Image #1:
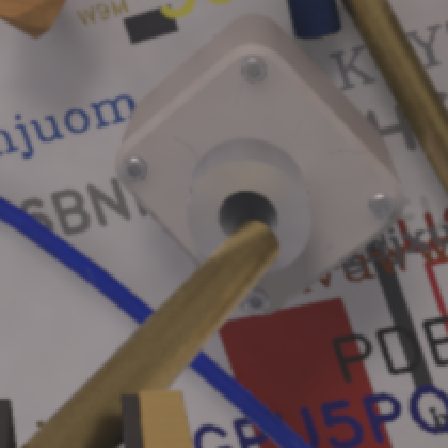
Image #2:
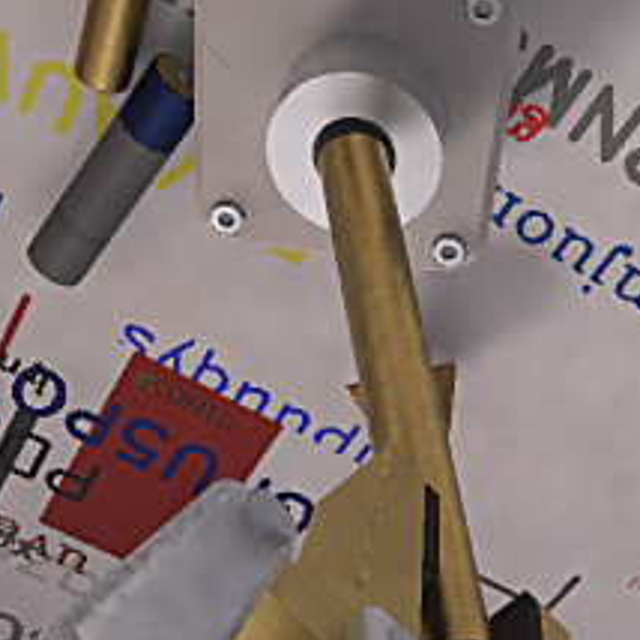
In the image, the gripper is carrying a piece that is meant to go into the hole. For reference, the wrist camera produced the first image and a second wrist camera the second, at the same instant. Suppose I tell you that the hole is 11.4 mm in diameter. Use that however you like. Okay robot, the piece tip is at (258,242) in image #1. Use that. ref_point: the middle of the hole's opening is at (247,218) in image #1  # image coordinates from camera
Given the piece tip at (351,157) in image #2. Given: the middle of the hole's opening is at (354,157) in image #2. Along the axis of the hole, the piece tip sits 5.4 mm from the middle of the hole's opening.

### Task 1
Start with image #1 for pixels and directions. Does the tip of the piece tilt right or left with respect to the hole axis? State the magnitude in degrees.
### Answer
22 degrees right

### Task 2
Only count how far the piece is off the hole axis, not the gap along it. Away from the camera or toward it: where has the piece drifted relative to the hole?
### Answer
Away from it

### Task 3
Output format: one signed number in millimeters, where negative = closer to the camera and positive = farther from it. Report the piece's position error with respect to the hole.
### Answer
2.2
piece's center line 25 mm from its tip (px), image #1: (201,304)
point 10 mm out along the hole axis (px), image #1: (247,242)
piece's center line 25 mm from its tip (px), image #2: (381,304)
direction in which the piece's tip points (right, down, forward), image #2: [-0.18, -0.85, 0.49]
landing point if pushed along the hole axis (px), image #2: (356,137)
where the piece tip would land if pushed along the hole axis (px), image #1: (257,229)

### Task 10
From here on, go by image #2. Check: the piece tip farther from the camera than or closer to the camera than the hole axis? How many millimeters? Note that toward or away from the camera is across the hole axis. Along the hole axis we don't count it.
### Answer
2.9 mm closer

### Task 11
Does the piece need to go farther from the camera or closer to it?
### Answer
Farther from the camera, by 2.9 mm.
